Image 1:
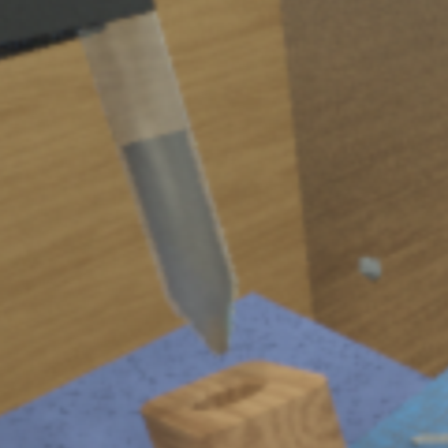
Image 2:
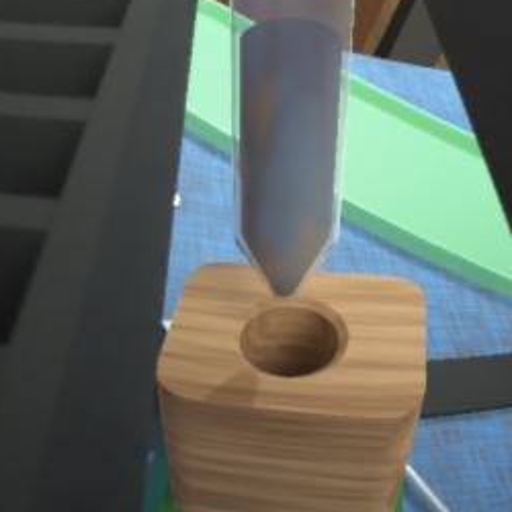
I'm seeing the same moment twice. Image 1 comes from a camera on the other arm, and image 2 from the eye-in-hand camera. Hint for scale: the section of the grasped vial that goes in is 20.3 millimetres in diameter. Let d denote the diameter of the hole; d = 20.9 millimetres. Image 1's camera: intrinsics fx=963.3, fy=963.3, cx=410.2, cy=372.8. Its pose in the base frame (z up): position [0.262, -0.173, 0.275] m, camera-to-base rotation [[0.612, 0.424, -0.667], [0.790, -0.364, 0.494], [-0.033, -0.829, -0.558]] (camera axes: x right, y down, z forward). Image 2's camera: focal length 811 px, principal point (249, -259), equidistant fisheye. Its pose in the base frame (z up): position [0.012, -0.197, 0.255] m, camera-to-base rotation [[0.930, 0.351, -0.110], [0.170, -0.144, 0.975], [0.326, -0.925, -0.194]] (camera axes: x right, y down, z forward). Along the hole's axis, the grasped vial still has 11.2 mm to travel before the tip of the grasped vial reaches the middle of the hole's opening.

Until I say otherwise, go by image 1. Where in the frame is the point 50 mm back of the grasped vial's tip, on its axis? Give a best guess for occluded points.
(167, 181)
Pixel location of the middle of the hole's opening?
(227, 393)
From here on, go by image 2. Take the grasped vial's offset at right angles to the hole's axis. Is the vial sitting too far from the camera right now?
Yes
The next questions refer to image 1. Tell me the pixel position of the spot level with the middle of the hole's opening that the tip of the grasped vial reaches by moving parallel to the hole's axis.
(232, 388)
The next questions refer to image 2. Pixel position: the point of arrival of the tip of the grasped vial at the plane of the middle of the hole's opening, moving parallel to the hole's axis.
(282, 325)
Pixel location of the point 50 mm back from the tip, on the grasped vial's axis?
(289, 99)
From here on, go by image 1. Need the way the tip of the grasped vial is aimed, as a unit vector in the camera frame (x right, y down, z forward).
[0.23, 0.92, 0.31]
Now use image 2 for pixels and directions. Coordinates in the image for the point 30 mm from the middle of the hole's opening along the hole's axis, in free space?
(293, 239)
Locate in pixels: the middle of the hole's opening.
(289, 335)
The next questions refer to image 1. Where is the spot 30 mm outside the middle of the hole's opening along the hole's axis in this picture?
(195, 294)
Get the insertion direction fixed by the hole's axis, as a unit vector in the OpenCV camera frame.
[0.23, 0.92, 0.31]
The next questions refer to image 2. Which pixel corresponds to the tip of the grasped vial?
(283, 292)
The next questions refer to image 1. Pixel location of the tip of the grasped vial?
(221, 352)
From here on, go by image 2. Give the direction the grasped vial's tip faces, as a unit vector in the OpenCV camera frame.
[0.00, 0.99, 0.15]
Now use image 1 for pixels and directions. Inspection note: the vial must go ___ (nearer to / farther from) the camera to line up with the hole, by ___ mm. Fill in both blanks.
Nearer to, 2.8 mm
